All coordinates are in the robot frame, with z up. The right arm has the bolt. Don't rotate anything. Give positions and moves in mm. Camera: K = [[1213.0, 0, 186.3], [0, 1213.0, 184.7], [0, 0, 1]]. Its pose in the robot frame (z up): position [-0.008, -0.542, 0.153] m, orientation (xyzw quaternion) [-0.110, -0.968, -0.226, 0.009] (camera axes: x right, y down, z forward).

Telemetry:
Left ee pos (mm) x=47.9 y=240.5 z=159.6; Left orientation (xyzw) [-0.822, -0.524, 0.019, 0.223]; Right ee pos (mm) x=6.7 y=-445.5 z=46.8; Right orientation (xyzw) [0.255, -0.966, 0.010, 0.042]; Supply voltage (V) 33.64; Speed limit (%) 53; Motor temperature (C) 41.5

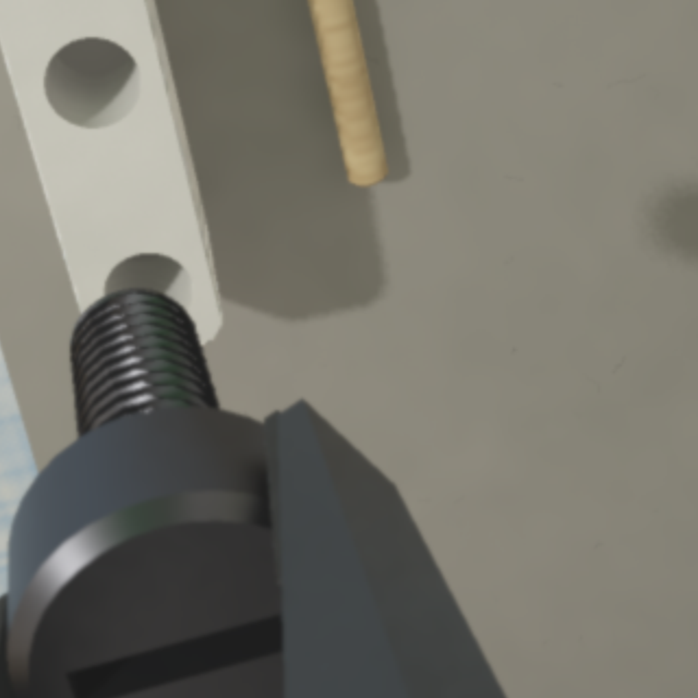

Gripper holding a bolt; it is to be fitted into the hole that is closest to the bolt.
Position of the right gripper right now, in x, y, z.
x=6.7 y=-445.5 z=46.8
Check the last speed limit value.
53%
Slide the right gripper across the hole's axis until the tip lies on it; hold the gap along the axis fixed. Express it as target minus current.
x=4.4 y=-8.8 z=0.0
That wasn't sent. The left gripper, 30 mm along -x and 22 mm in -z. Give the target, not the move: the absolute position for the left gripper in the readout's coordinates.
x=17.9 y=240.5 z=137.6
